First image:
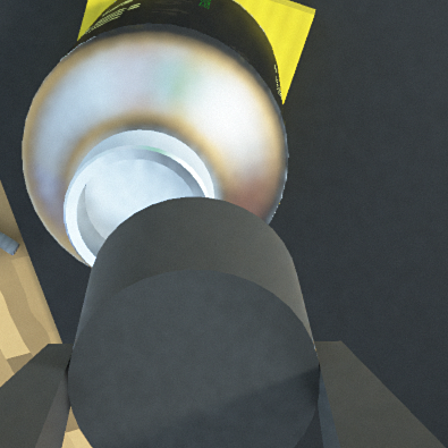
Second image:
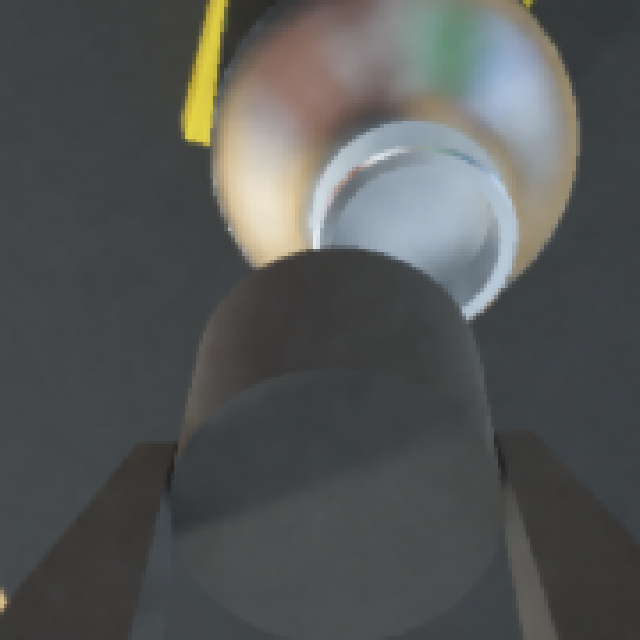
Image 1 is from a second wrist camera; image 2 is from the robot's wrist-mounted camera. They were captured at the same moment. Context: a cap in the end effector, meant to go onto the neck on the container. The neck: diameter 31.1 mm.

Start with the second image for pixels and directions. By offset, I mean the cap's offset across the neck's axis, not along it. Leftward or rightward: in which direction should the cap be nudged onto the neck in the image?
Rightward

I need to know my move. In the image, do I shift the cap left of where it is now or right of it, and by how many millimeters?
Right of it, 13.6 mm

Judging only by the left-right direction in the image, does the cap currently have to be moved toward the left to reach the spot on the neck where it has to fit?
No

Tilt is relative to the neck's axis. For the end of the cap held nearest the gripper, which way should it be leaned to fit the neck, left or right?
right

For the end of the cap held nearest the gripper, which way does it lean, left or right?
left

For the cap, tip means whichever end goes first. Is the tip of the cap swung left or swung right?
It's swung right.
